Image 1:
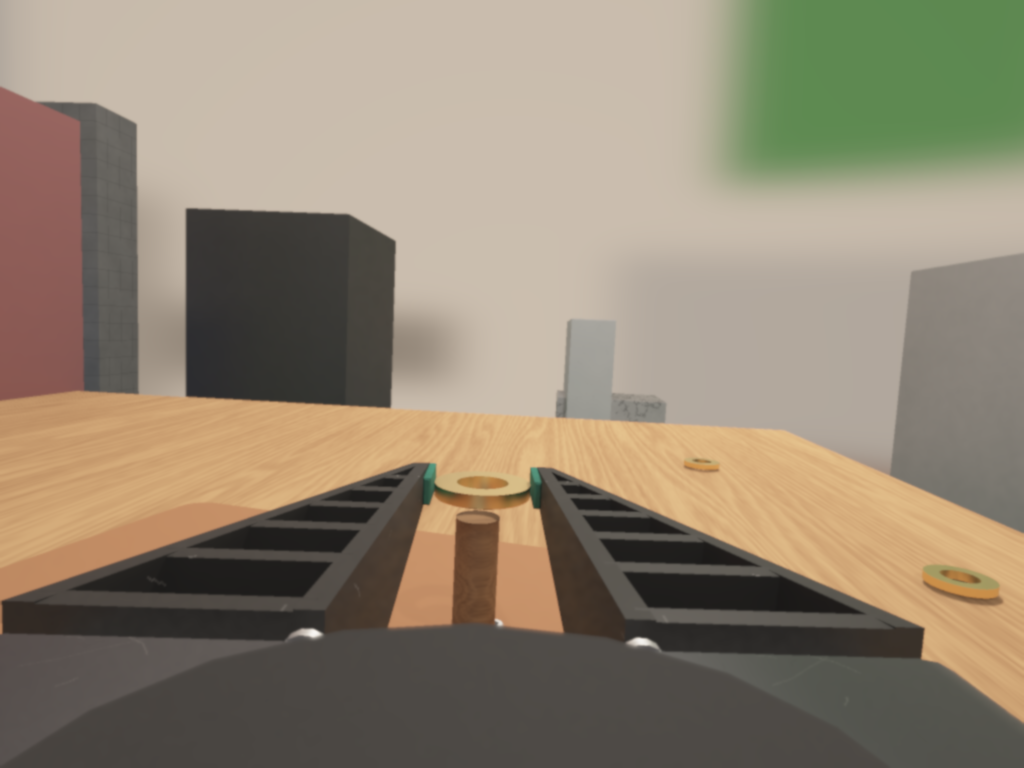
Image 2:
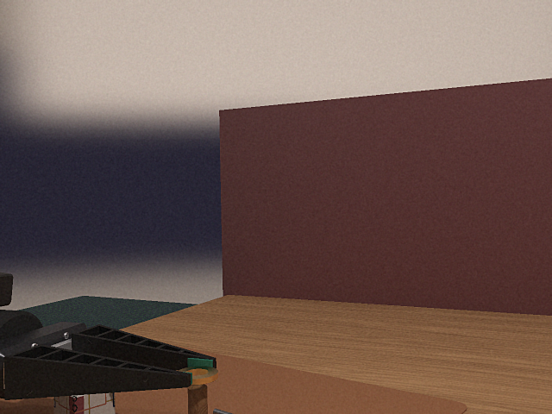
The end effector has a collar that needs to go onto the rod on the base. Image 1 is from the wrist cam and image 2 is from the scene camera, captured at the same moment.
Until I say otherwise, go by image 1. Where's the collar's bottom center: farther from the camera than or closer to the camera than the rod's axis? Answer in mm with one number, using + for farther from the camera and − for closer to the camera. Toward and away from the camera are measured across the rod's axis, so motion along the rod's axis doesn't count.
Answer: 0
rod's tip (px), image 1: (477, 516)
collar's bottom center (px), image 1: (482, 496)
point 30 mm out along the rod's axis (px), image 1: (482, 418)
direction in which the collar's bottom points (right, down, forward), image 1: [-0.05, 0.99, 0.09]
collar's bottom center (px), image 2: (197, 378)
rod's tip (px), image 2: (197, 387)
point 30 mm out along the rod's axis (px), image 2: (196, 343)
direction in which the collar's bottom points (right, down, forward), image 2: [0.02, 1.00, 0.02]
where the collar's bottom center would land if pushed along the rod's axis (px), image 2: (197, 387)
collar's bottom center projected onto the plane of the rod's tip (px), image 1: (481, 516)
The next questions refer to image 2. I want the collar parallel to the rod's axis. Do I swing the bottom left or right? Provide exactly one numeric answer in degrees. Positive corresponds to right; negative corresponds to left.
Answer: 0
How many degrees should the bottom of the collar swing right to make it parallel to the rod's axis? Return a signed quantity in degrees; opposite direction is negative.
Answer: 0
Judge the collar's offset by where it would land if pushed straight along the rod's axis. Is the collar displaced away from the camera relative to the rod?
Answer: No
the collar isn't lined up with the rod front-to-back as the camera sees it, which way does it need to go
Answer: back, away from the camera
